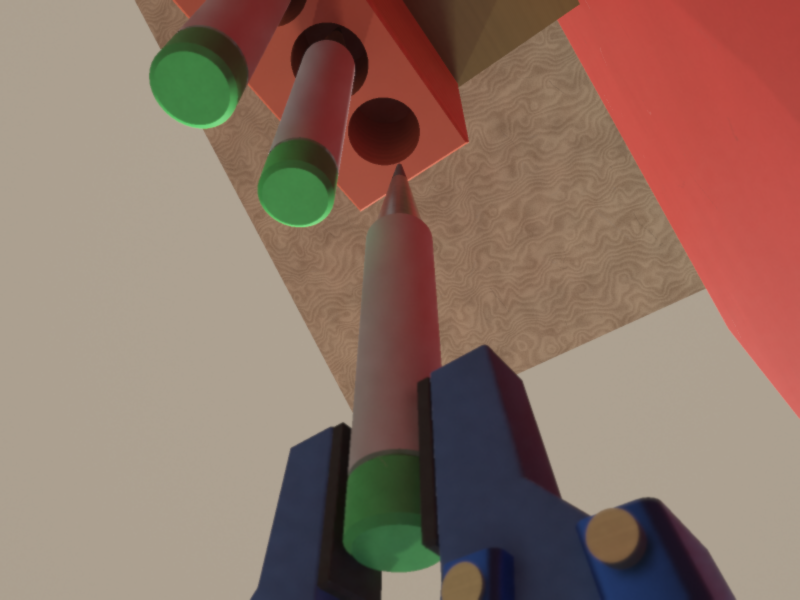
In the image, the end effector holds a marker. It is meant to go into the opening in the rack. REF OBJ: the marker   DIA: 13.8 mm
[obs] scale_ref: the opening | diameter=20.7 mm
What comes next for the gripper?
Move the marker 4.3 mm left and 4.0 mm away from the camera. Then slide it straight in.
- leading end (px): x=399, y=166
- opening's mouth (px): x=383, y=132
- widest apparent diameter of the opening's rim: 72 px
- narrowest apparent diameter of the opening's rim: 67 px
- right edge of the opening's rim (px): x=419, y=133
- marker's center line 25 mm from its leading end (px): x=399, y=221
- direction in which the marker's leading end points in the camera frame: [0.00, -0.64, 0.76]
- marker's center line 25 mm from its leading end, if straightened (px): x=399, y=221
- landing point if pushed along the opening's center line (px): x=399, y=119
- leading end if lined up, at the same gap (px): x=381, y=180
